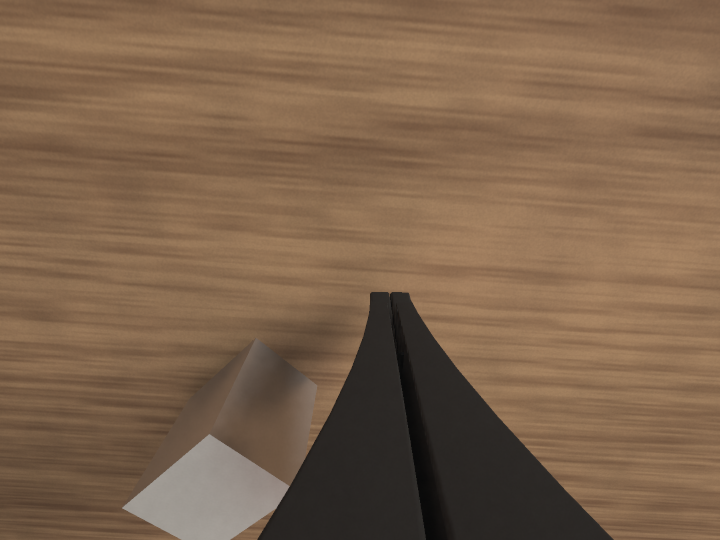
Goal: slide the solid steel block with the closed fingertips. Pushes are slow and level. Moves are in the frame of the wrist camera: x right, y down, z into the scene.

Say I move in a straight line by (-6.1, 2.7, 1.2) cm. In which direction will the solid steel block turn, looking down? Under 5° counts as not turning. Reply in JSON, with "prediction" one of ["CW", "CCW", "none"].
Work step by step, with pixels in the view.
The push goes from (388, 316) to (226, 383).
In the view, it goes mostly left.
The center of mass is at (234, 437). Projected to the push's height, it's at (243, 415).
The push's line passes above the center of mass.
Pushing left, above the center of mass, turns it counterclockwise.
Answer: {"prediction": "CCW"}
